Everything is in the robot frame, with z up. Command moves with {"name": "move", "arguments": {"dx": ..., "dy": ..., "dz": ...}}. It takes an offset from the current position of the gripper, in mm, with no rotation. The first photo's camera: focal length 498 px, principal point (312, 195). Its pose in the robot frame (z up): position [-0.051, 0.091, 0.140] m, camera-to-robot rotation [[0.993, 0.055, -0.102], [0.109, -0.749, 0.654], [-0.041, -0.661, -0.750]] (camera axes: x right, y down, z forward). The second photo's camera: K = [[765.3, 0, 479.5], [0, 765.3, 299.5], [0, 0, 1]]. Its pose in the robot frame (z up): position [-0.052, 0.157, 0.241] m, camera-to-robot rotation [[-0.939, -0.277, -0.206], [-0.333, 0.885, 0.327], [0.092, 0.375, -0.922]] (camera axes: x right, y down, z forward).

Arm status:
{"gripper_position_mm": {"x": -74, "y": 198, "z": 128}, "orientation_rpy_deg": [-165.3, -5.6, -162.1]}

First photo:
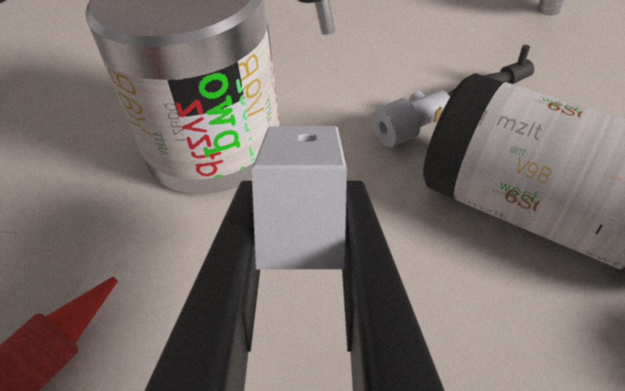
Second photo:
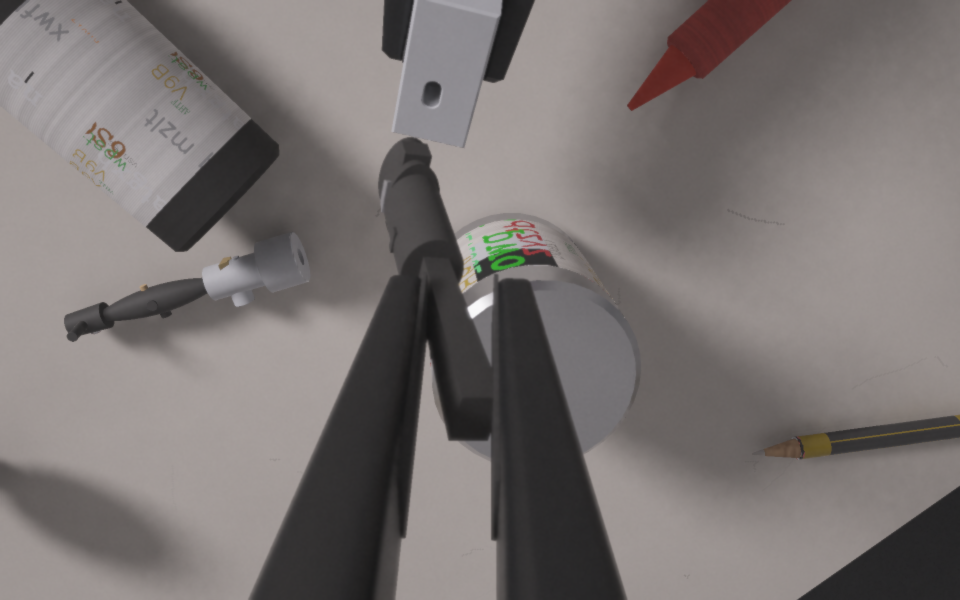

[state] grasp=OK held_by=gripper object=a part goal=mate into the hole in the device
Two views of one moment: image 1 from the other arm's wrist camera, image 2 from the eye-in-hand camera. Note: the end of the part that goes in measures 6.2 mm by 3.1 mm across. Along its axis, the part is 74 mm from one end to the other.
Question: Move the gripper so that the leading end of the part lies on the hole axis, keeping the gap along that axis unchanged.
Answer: {"name": "move", "arguments": {"dx": -4, "dy": -1, "dz": 0}}

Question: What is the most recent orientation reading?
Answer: [-165.3, -5.6, -162.1]

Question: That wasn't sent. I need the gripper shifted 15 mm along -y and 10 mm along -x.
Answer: {"name": "move", "arguments": {"dx": -10, "dy": -15, "dz": 0}}
